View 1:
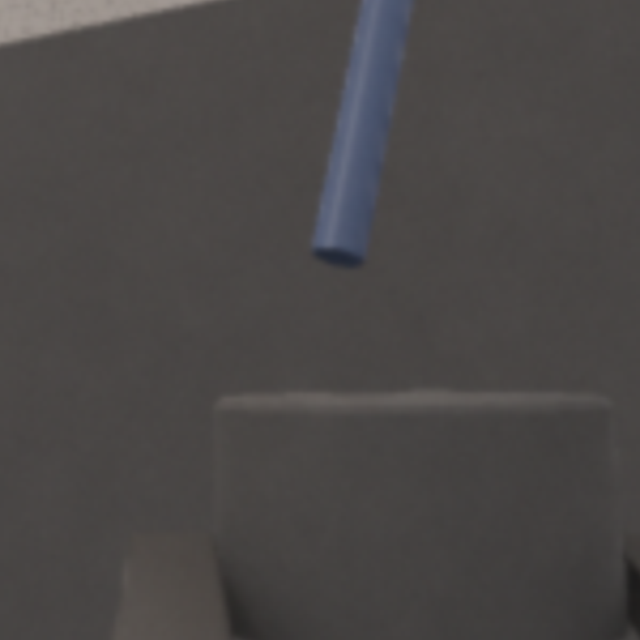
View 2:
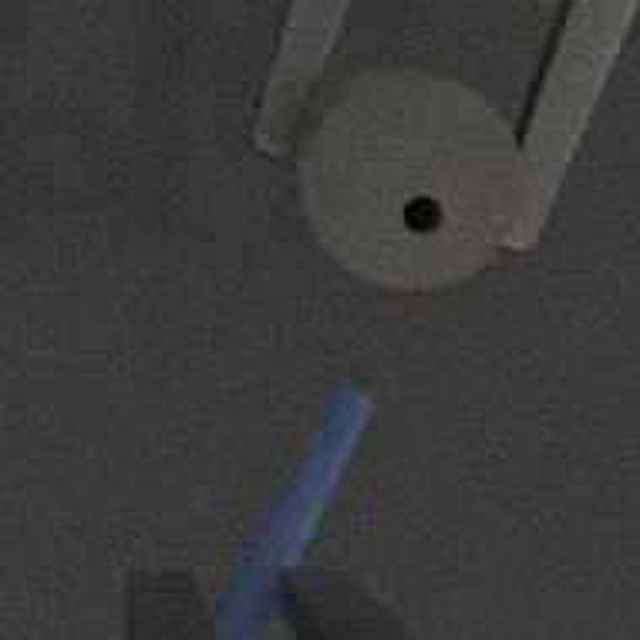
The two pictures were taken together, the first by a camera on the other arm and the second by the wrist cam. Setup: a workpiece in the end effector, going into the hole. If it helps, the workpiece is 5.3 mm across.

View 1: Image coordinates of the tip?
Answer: [337, 257]

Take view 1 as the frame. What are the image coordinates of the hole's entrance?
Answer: [361, 396]

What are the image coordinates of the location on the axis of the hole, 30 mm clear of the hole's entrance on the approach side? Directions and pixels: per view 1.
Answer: [346, 37]

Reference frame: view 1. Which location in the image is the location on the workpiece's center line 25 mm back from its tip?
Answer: [380, 38]

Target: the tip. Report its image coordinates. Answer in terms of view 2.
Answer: [351, 403]

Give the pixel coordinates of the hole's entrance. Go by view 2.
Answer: [422, 215]

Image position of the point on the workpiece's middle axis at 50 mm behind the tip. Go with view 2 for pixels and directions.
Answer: [247, 604]

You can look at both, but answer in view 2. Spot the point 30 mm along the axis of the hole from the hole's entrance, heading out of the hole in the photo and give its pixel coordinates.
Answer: [470, 252]

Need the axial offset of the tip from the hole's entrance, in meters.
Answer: 0.0124 m

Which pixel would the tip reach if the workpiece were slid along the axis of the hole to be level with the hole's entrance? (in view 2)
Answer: [339, 378]

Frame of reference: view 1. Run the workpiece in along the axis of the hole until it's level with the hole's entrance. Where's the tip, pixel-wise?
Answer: [342, 386]

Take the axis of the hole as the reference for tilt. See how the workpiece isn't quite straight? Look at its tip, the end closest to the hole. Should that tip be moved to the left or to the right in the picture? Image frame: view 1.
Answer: Right

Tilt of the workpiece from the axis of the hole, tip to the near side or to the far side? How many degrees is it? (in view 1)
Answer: Near side, 18°

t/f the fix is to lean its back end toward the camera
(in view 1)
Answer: true

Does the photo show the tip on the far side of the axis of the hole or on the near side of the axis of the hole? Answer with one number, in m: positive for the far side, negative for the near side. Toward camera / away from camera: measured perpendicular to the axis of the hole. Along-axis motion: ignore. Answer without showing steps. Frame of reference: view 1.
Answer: 0.0265

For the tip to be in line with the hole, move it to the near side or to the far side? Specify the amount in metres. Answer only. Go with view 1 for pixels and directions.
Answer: Near side, 0.0265 m

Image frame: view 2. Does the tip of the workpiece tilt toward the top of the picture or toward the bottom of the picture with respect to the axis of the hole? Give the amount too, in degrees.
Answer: Up, 9°

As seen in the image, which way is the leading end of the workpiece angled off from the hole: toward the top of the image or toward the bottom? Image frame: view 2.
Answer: top
